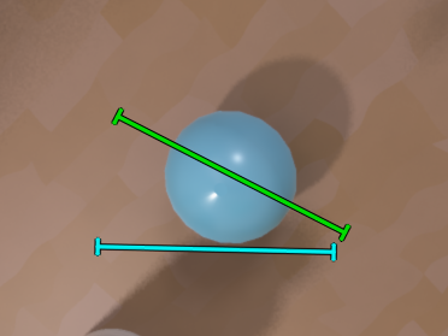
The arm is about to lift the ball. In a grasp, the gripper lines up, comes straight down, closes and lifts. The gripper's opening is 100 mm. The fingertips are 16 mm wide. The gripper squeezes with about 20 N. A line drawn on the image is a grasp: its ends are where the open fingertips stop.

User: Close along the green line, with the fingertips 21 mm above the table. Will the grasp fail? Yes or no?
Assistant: No
